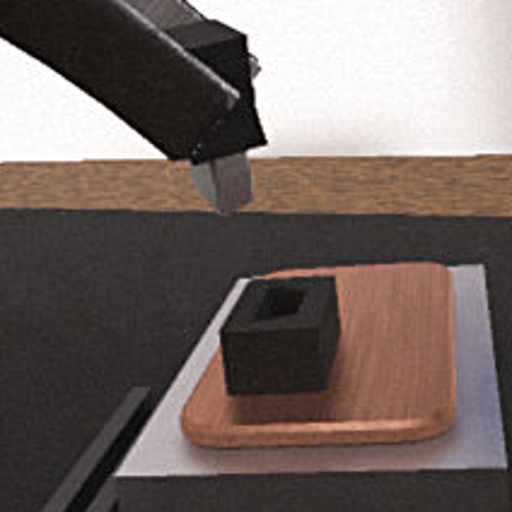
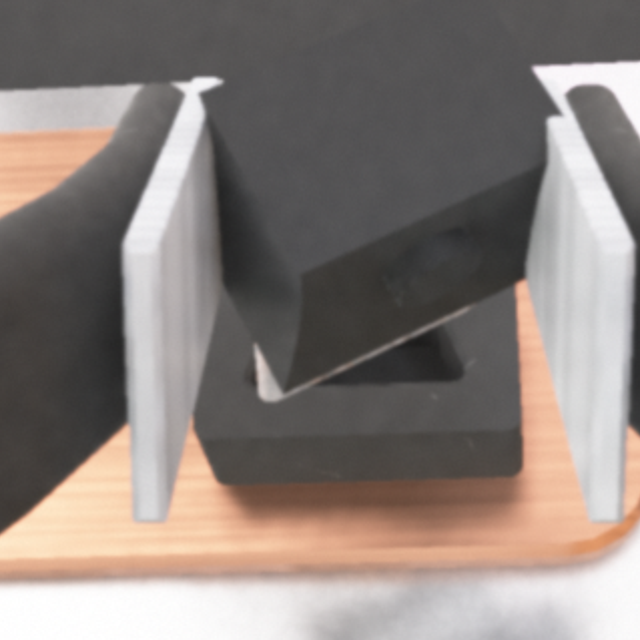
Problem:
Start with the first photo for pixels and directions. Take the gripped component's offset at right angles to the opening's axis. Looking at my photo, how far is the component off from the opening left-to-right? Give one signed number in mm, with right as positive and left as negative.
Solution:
-8.3 mm
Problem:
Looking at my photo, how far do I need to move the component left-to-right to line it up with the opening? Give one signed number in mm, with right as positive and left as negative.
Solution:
+8.3 mm
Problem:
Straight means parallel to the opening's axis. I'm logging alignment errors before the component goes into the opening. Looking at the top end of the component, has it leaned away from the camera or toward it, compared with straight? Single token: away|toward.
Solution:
toward
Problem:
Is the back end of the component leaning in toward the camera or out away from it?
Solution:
toward
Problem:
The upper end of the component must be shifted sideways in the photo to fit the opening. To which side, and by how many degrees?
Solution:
Right, 4°
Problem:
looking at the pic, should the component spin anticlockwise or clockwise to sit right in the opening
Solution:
clockwise
